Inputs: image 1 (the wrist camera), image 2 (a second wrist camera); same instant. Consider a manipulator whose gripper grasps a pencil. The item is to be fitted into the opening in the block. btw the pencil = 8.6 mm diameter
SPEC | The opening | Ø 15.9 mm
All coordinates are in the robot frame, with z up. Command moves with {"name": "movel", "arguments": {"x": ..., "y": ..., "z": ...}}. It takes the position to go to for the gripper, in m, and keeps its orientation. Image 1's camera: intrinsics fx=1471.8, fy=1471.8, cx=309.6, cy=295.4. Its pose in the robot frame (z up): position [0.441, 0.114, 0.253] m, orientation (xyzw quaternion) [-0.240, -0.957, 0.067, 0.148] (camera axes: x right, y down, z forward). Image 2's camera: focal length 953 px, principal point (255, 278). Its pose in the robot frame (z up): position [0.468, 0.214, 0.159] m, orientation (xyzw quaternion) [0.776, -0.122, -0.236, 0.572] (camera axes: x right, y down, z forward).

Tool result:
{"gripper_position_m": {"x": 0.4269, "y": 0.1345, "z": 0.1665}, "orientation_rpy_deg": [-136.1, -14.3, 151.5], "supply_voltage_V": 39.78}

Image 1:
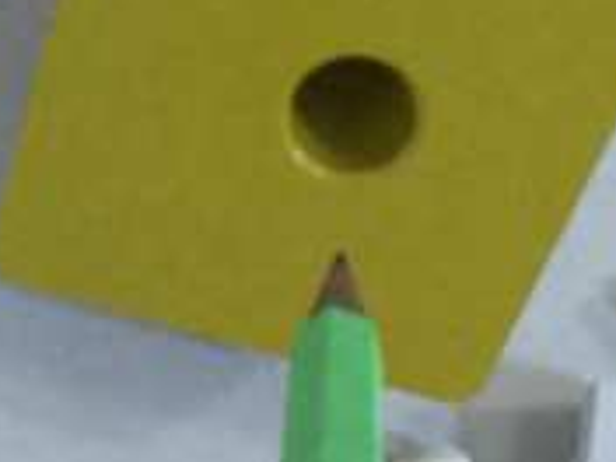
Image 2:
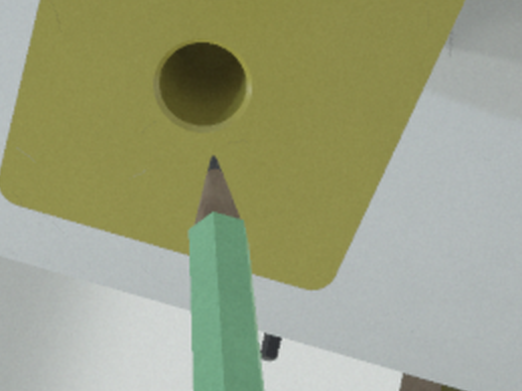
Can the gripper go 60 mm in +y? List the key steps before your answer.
Now at {"x": 0.4269, "y": 0.1345, "z": 0.1665}
Move by {"x": 0.0000, "y": 0.0600, "z": 0.0000}
x: 0.4269 + 0.0000 = 0.4269
y: 0.1345 + 0.0600 = 0.1945
z: 0.1665 + 0.0000 = 0.1665
Answer: {"name": "movel", "arguments": {"x": 0.4269, "y": 0.1945, "z": 0.1665}}
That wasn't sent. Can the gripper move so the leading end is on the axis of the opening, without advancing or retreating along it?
{"name": "movel", "arguments": {"x": 0.4246, "y": 0.1352, "z": 0.1676}}
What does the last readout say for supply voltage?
39.78 V
